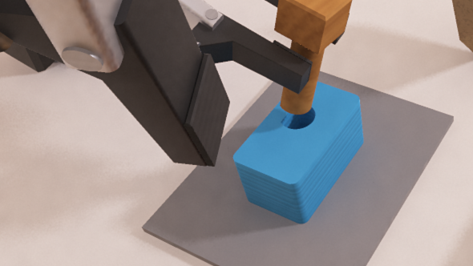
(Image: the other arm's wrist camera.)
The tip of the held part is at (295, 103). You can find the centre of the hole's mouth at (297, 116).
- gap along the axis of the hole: 8 mm
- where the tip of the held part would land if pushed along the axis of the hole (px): (298, 115)
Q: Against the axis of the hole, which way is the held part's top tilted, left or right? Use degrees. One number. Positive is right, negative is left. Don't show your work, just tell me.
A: 17
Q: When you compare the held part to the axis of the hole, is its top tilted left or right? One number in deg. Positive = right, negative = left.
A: 17
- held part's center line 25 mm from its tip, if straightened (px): (285, 57)
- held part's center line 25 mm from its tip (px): (304, 56)
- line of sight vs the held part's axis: 47°
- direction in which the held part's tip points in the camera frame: [-0.25, 0.67, 0.70]
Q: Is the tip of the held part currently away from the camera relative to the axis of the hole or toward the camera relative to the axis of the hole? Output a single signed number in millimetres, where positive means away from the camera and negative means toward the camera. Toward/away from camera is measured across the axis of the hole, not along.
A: 0
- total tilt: 17°
